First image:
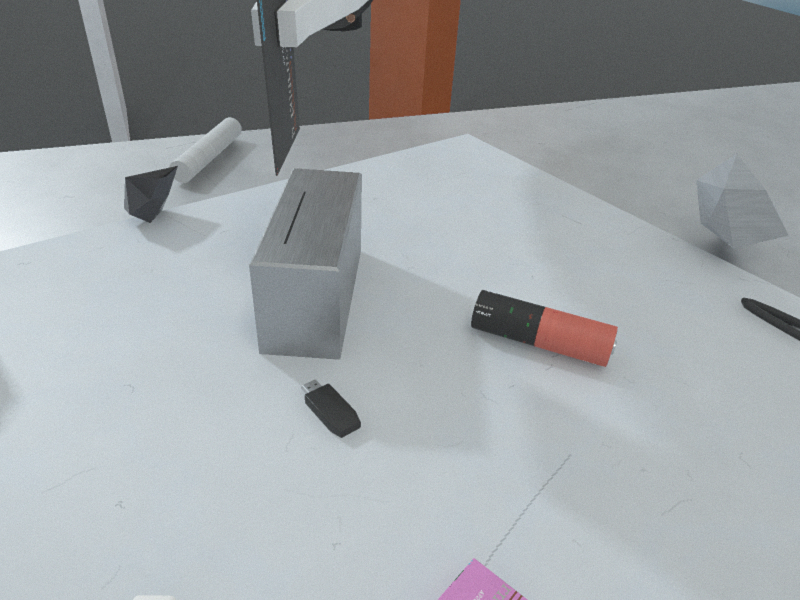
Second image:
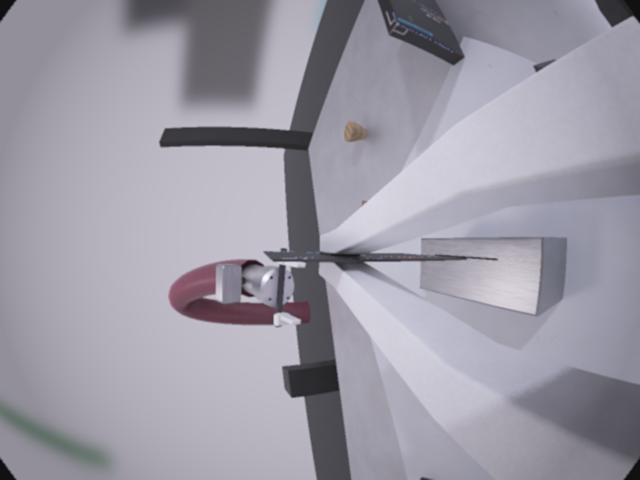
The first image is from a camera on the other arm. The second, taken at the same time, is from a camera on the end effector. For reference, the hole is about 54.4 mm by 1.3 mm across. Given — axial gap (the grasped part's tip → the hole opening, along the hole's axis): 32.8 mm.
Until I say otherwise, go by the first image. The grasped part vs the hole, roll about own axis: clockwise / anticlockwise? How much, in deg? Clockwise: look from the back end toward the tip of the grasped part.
0°
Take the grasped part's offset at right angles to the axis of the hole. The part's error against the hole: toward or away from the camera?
Away
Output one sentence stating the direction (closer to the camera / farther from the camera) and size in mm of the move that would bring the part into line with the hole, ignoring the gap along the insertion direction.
Move it 3 mm closer to the camera.
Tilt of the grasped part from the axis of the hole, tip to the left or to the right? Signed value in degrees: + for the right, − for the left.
2
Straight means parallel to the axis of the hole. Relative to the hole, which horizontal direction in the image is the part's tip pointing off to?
Right
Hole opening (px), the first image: (295, 215)
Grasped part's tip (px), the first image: (288, 151)
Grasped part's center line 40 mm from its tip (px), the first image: (280, 62)
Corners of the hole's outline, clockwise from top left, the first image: (303, 192), (305, 192), (286, 243), (283, 242)
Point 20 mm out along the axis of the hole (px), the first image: (293, 178)
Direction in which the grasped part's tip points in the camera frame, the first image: [-0.02, 0.80, 0.60]
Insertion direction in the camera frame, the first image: [-0.05, 0.80, 0.60]
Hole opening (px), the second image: (463, 257)
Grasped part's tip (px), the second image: (429, 256)
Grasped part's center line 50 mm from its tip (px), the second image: (347, 256)
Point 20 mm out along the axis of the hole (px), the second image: (442, 258)
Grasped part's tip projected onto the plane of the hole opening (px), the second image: (465, 254)
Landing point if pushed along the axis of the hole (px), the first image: (292, 213)
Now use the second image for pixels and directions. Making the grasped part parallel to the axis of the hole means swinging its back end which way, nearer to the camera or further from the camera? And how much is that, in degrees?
0°
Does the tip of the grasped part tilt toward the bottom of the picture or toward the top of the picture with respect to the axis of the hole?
Down
